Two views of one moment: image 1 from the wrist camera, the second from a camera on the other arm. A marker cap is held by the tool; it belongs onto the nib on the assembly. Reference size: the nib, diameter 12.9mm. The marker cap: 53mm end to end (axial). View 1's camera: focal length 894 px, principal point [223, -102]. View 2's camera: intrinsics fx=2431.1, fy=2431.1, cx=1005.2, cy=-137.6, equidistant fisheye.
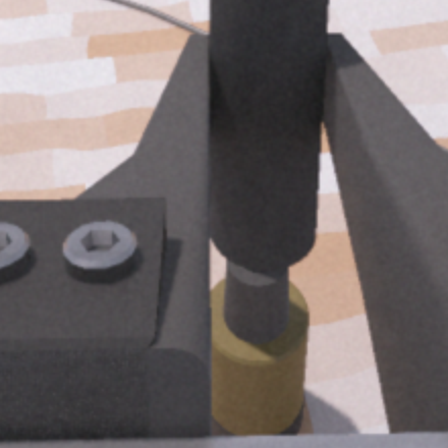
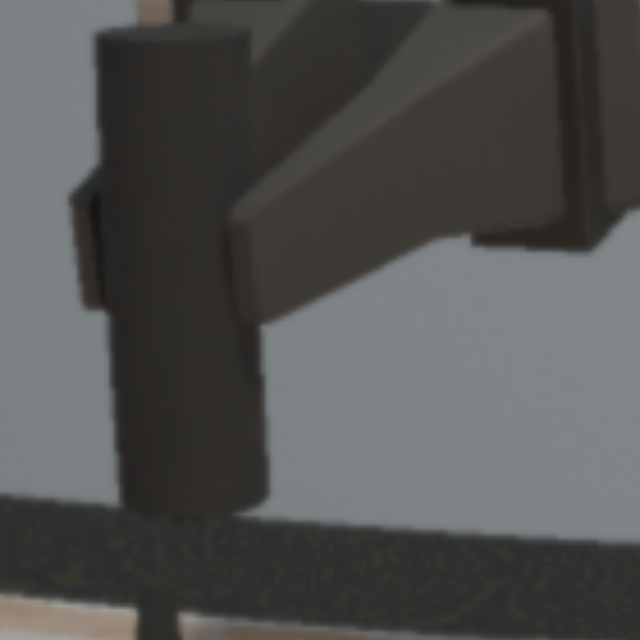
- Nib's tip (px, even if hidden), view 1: [258, 218]
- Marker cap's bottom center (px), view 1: [263, 231]
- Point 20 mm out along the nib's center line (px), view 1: [261, 137]
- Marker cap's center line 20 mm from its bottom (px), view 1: [265, 131]
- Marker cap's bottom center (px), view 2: [195, 498]
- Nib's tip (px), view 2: [157, 583]
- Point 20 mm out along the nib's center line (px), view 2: [157, 405]
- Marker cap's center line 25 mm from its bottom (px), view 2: [181, 284]
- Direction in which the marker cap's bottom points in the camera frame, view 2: [0.00, 1.00, 0.04]
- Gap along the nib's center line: 8.2 mm
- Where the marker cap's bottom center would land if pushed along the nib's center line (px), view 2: [195, 568]
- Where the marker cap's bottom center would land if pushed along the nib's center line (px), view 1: [262, 264]
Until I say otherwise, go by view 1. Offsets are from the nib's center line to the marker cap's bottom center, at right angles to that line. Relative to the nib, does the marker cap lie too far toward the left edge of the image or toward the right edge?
It lies too far toward the right edge.
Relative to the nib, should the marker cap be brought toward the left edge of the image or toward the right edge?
It should be brought toward the left edge.
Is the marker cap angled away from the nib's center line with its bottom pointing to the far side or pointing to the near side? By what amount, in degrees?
8° to the near side
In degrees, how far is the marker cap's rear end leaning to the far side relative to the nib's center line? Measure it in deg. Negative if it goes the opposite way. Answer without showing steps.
8
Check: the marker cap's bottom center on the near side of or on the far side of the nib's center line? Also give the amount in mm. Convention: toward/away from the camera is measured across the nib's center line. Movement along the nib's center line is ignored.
9.4 mm to the near side
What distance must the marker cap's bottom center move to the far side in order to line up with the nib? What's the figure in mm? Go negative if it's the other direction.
9.4
